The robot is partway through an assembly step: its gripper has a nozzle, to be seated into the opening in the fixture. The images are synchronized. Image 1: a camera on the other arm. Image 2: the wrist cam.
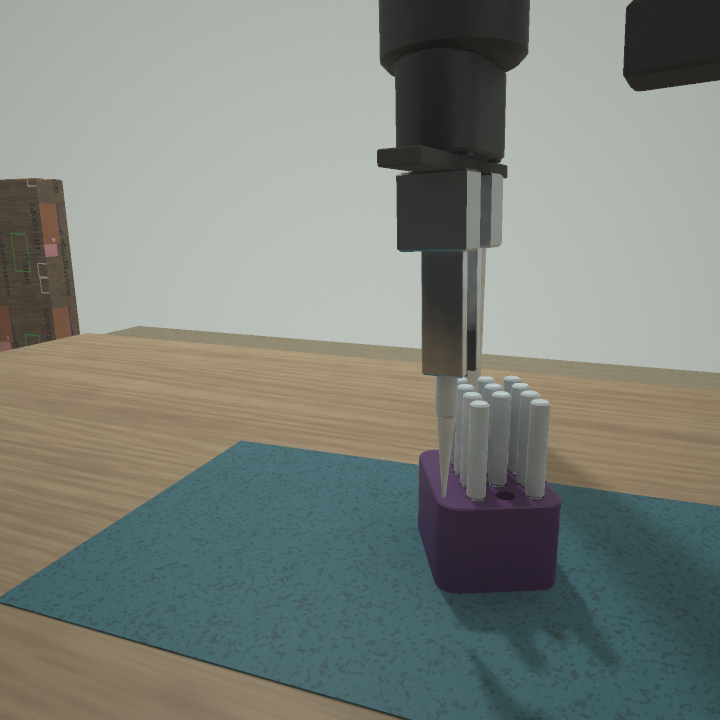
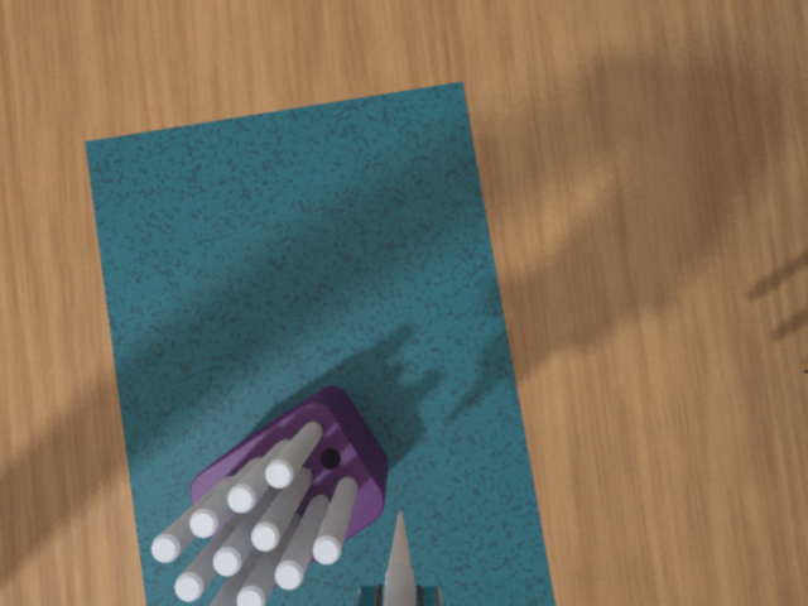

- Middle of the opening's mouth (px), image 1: (505, 495)
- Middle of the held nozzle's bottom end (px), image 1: (443, 496)
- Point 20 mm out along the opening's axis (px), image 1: (507, 458)
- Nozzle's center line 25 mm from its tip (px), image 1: (445, 445)
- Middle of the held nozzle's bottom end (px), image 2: (400, 513)
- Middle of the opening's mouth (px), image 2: (330, 458)
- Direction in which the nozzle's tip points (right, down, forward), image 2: [0.00, 0.04, 1.00]
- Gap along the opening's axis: 8.8 mm
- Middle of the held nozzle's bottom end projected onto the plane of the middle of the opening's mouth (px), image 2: (400, 503)
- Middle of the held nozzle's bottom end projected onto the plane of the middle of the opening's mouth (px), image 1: (443, 513)
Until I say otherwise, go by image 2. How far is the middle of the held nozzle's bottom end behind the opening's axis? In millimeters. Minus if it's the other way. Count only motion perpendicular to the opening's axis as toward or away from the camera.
12.3
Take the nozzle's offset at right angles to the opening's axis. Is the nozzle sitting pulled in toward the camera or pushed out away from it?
Pushed out away from the camera, 12.3 mm.
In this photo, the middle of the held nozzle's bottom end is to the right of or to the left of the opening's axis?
Right
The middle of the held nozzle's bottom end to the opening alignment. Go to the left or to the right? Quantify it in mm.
35.8 mm left
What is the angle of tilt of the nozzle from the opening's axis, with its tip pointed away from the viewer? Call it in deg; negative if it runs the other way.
0
